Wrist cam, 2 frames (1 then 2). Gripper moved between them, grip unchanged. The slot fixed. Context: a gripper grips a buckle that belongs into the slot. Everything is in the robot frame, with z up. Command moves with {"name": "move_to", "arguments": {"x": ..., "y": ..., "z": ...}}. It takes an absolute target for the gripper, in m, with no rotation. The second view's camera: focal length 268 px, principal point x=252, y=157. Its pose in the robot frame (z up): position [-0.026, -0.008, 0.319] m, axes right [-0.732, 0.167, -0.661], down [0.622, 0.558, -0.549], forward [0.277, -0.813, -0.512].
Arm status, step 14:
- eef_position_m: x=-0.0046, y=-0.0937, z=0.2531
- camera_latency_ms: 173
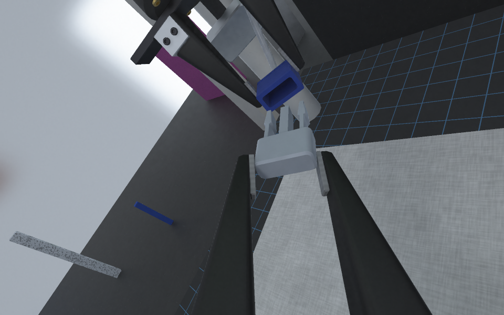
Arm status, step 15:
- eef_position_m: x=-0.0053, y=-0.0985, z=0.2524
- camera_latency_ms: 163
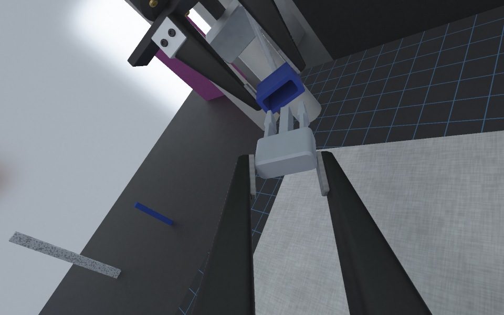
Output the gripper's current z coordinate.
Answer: 0.2524 m

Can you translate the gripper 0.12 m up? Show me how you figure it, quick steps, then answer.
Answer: Now at x=-0.0053, y=-0.0985, z=0.2524
Move by x=0.0000, y=0.0000, z=0.1200
x: -0.0053 + 0.0000 = -0.0053
y: -0.0985 + 0.0000 = -0.0985
z: 0.2524 + 0.1200 = 0.3724
Answer: {"name": "move_to", "arguments": {"x": -0.0053, "y": -0.0985, "z": 0.3724}}

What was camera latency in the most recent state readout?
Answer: 163 ms

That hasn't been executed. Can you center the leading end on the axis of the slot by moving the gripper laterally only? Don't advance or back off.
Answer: {"name": "move_to", "arguments": {"x": -0.0026, "y": -0.0989, "z": 0.2525}}

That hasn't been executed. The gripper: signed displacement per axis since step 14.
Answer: x=-0.0007, y=-0.0048, z=-0.0007
